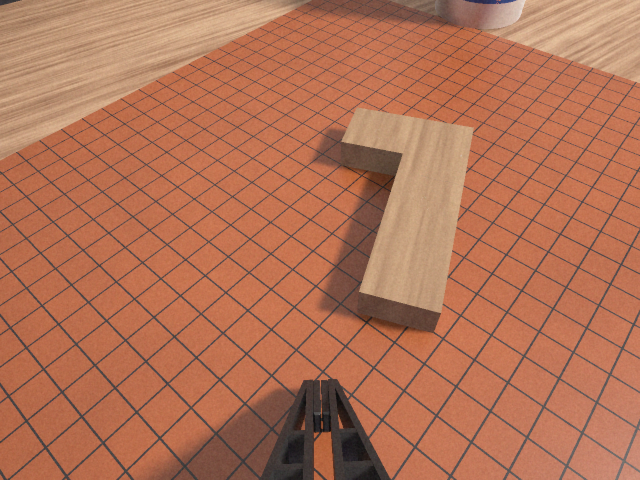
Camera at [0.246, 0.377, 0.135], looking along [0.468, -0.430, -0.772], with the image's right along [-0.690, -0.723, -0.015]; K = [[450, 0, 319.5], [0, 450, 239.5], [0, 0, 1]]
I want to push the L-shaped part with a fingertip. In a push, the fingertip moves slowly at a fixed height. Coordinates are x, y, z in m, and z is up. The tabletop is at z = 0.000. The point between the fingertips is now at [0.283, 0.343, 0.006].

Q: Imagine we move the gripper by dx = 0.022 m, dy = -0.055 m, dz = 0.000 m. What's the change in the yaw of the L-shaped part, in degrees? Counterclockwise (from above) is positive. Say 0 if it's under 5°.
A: 0
